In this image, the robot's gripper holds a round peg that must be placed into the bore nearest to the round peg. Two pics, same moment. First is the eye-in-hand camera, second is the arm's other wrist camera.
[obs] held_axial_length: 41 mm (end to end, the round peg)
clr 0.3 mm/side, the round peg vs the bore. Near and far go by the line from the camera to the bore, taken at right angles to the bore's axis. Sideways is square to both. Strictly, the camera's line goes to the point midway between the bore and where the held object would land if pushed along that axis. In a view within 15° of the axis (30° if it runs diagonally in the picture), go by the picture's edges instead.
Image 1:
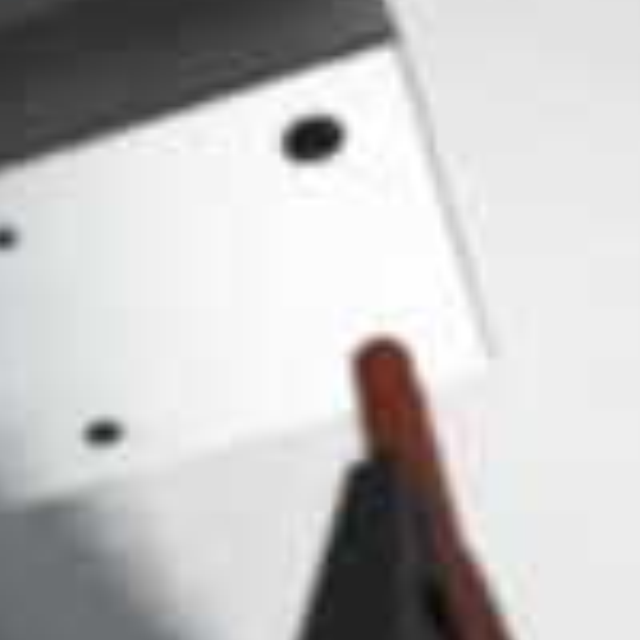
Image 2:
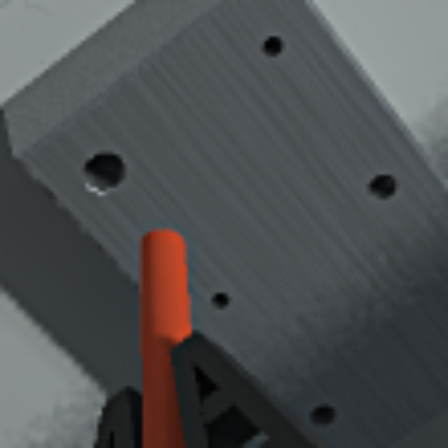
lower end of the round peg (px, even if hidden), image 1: [380, 358]

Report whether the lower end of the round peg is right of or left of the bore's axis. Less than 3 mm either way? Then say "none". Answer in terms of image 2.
right

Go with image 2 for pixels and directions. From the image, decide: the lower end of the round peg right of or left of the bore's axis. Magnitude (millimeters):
4.0 mm right

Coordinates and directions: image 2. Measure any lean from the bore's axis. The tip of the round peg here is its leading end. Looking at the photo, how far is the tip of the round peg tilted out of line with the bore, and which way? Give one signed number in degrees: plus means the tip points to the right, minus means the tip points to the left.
14°
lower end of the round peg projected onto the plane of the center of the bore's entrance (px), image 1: [322, 169]
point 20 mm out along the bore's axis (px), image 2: [130, 240]
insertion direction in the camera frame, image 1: [-0.11, -0.59, 0.80]
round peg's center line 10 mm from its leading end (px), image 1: [396, 427]
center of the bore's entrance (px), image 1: [313, 139]
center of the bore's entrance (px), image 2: [104, 172]
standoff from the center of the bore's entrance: 24.8 mm

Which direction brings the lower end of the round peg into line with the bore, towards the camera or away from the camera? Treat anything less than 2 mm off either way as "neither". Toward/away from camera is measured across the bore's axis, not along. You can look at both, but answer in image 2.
neither

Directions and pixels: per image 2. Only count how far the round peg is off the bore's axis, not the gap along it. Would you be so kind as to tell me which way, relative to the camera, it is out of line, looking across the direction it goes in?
Toward the camera

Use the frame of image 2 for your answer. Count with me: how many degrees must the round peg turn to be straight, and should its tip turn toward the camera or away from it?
7 degrees, away from the camera.

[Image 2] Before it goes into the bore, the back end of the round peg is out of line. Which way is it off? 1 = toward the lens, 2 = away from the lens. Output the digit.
2
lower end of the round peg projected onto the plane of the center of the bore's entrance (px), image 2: [125, 157]
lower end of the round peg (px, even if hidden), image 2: [162, 242]
